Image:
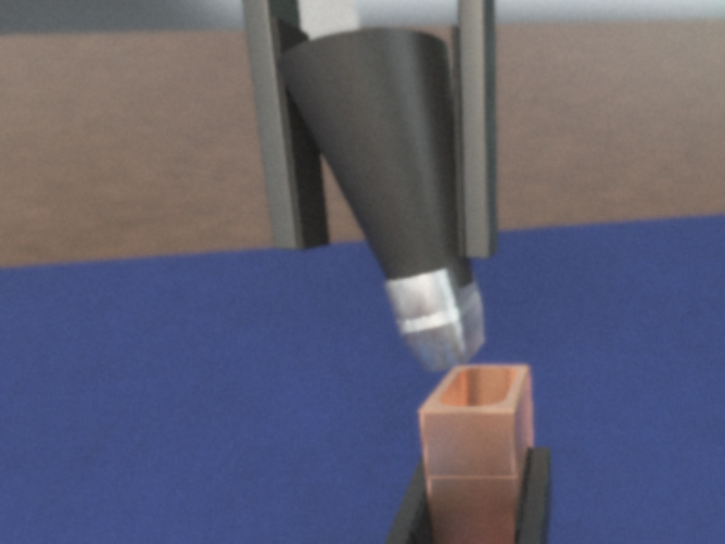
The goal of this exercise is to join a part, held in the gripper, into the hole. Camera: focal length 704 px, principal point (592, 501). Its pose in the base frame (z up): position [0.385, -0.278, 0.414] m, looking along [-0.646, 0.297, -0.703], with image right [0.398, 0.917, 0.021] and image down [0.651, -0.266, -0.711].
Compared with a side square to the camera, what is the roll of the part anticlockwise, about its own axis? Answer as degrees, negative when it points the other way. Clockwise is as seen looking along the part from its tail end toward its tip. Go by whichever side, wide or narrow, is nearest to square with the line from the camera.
-13
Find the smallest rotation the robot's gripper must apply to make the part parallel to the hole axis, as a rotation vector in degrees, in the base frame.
[-10, 4, -4]
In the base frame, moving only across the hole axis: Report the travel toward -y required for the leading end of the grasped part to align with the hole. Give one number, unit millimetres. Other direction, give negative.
-5.3
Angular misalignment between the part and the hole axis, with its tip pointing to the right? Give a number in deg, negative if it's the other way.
12
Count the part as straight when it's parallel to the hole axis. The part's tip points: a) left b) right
b
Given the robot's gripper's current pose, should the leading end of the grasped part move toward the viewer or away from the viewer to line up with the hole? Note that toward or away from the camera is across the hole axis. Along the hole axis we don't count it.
Away
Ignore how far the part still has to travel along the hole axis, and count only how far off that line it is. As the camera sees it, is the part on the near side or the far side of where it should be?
the near side
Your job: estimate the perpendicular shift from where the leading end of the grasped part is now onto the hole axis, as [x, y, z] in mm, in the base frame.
[-7.7, 5.3, -3.5]
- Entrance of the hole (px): (480, 384)
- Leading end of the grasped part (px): (455, 355)
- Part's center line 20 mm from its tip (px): (412, 208)
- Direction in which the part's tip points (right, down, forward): [0.21, 0.89, 0.40]
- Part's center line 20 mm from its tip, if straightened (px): (443, 204)
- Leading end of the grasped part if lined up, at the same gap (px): (477, 341)
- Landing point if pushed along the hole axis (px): (459, 401)
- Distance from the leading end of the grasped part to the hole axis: 10.0 mm
